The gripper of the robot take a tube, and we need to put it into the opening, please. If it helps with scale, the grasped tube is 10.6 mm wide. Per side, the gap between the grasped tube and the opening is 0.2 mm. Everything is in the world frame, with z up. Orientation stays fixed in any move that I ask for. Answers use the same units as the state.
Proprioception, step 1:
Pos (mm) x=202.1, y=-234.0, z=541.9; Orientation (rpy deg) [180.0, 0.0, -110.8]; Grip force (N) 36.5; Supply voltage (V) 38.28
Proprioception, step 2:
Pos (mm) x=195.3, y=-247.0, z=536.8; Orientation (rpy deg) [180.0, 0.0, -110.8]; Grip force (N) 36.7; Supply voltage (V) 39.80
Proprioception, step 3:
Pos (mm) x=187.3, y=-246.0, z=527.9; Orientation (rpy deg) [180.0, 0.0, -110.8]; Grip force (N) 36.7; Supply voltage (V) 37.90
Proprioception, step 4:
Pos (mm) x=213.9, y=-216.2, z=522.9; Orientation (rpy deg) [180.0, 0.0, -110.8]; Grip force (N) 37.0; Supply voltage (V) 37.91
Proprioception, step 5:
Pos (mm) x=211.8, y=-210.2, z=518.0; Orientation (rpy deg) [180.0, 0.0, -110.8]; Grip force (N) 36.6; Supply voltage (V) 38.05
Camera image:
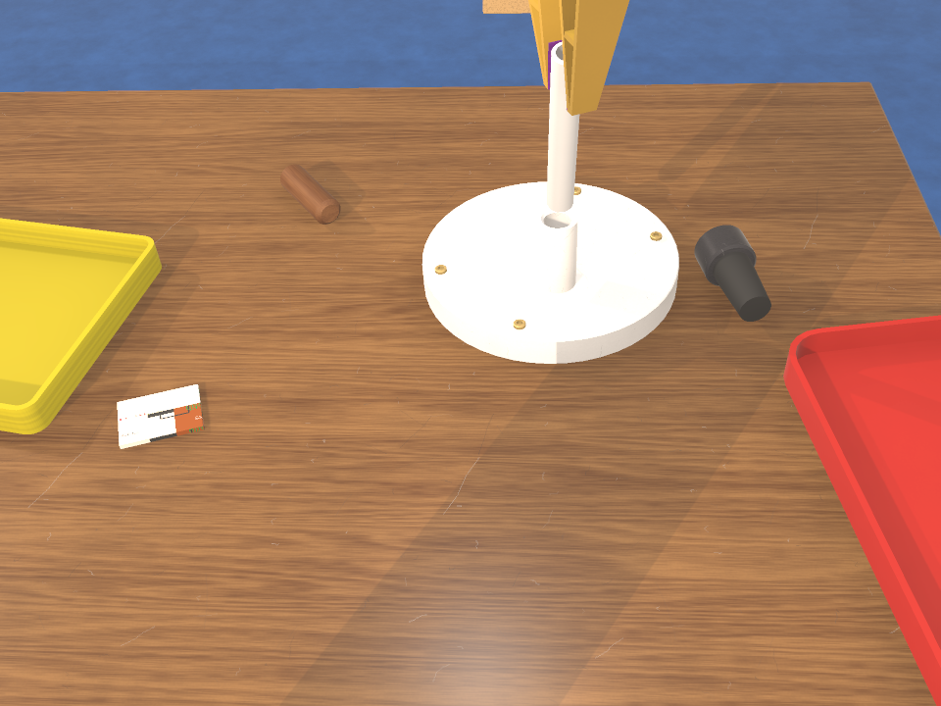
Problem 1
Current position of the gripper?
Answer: x=211.8, y=-210.2, z=518.0

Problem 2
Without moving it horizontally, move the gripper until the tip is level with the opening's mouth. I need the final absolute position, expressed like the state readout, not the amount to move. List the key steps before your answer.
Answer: Now at x=211.8, y=-210.2, z=518.0
Move by x=0.0, y=0.0, z=-8.0
x: 211.8 + 0.0 = 211.8
y: -210.2 + 0.0 = -210.2
z: 518.0 - 8.0 = 510.0
So: x=211.8, y=-210.2, z=510.0

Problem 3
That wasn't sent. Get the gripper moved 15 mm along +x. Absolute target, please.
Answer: x=226.8, y=-210.2, z=518.0
